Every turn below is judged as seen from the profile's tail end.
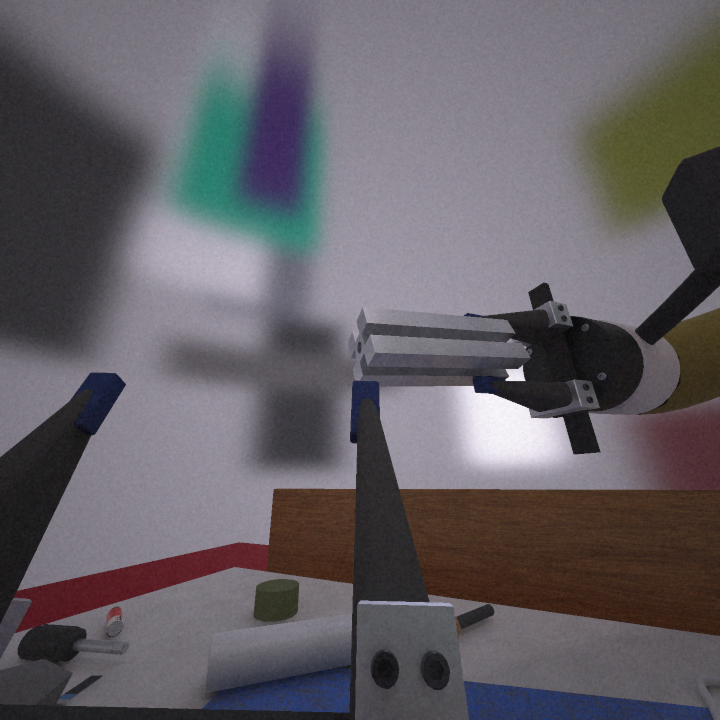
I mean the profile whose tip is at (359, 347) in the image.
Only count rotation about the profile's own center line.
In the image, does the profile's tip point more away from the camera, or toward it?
Toward
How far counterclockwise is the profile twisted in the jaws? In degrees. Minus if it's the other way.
-16
